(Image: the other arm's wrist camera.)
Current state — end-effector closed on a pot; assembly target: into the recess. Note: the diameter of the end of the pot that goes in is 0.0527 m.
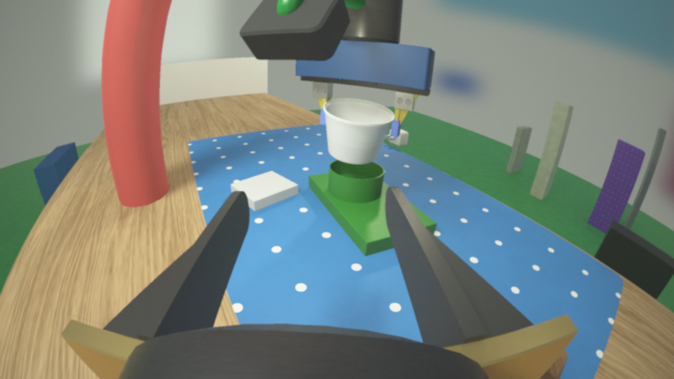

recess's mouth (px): (357, 167)
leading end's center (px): (353, 151)
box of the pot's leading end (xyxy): [328, 140, 377, 164]
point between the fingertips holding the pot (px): (359, 129)
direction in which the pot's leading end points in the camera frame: [-0.10, 0.80, 0.59]
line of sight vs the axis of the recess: 67.8 degrees
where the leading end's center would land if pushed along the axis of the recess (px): (352, 162)
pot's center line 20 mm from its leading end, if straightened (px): (354, 133)
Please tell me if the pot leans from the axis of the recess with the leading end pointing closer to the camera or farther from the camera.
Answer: farther
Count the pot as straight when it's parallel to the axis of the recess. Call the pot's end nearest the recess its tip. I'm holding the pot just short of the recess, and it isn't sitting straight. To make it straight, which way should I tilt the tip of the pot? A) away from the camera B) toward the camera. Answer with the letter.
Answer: B
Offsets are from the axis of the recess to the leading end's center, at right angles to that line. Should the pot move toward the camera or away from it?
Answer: toward
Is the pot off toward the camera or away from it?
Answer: away
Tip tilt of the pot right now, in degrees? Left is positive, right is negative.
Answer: +3.3°
